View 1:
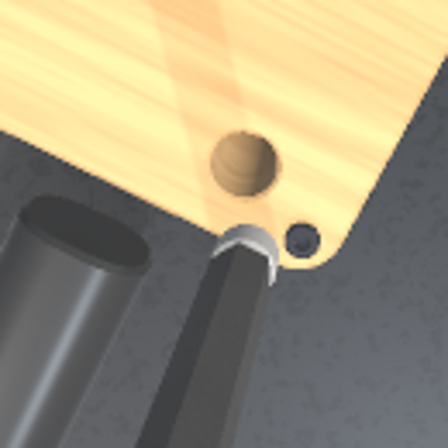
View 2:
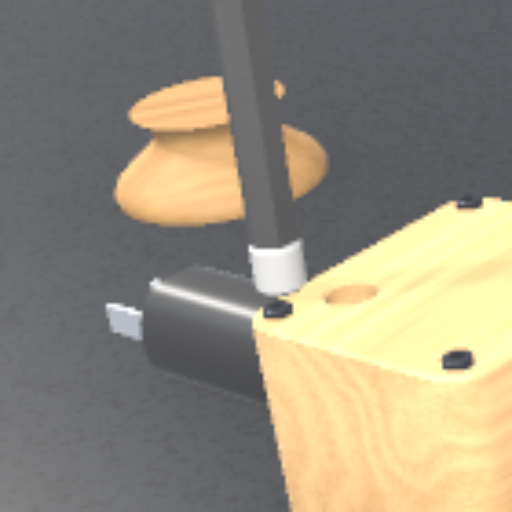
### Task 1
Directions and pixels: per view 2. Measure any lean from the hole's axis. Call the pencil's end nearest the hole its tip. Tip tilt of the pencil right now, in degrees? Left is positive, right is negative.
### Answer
+2°

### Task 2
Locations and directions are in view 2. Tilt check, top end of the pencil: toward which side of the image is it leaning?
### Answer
Right

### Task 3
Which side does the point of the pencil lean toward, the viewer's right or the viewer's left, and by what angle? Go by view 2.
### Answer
The viewer's left, 2°

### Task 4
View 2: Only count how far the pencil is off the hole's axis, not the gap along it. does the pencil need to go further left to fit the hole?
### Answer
no

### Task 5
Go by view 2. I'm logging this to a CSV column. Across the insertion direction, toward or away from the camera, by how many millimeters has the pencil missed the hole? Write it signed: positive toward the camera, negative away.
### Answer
-4.4
